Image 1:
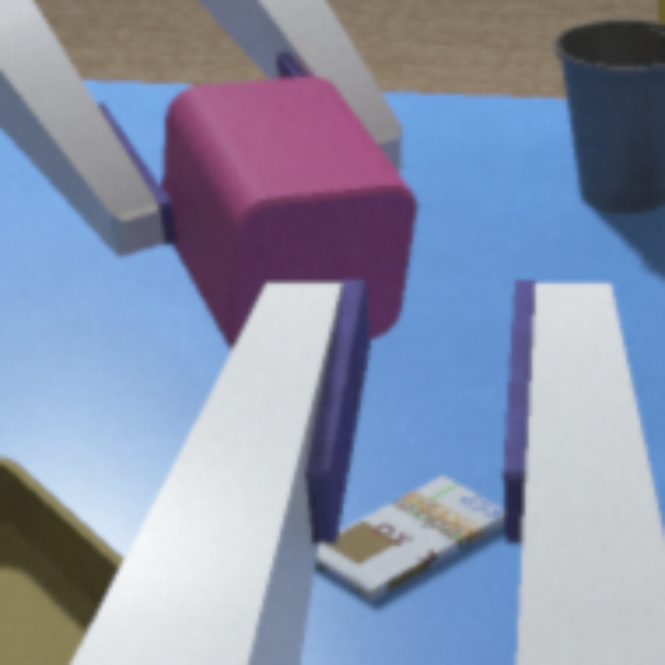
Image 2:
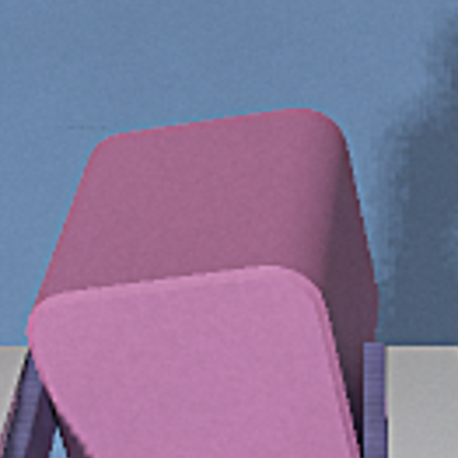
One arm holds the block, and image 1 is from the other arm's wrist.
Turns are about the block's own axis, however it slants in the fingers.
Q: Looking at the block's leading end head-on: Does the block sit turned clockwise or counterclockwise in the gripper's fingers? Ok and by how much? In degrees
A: Clockwise, 10.6°
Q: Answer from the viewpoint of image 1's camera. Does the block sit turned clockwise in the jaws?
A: Yes
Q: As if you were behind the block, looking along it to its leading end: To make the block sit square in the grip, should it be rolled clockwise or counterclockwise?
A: Clockwise
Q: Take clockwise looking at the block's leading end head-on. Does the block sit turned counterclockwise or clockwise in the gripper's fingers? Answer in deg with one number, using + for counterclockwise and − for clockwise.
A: -10.6
